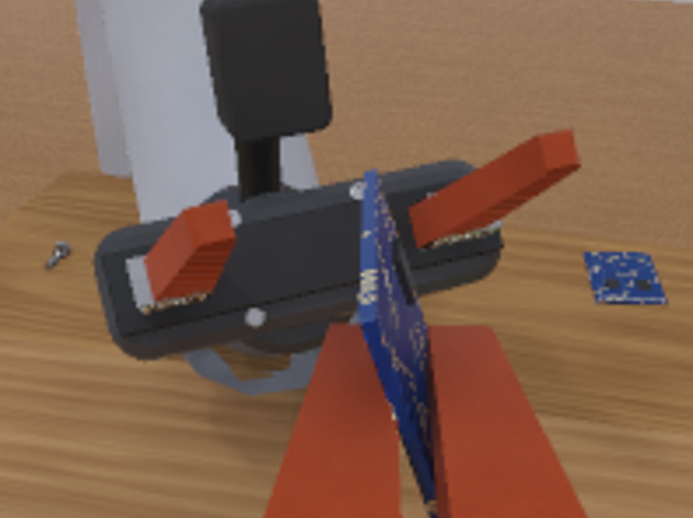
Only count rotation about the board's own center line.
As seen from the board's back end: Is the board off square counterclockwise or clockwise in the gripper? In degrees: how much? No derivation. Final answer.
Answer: 18.8 degrees counterclockwise

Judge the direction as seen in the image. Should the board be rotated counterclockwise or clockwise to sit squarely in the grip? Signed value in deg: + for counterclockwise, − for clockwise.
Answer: -18.8

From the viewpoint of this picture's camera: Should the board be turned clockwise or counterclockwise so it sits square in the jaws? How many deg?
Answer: 18.8 degrees clockwise

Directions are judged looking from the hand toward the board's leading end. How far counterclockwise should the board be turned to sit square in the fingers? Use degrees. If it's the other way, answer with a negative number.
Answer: -18.8
